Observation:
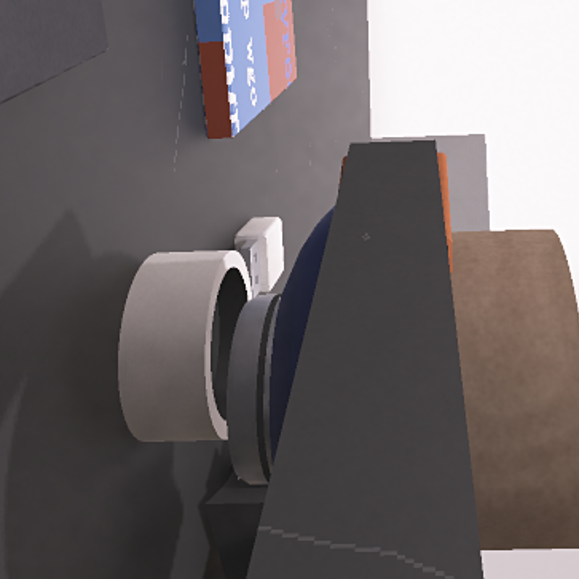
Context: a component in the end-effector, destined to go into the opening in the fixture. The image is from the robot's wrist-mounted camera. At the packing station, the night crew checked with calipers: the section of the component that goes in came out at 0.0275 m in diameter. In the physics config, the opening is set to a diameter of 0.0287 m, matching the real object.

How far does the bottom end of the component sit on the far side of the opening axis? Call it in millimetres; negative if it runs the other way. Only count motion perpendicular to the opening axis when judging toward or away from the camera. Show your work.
Tip at (249, 385), opening at (232, 341)
Gap along the axis ≈ 10.6 mm
Pushed straight in, it lands at (182, 387)
Its miss has a component of 46.7 px closer to the camera
Scale that way ≈ 1.66 px/mm
Offset = 46.7 / 1.66 = 28.1 mm
Answer: -28.1
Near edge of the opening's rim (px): (210, 340)
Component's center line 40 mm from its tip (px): (506, 378)
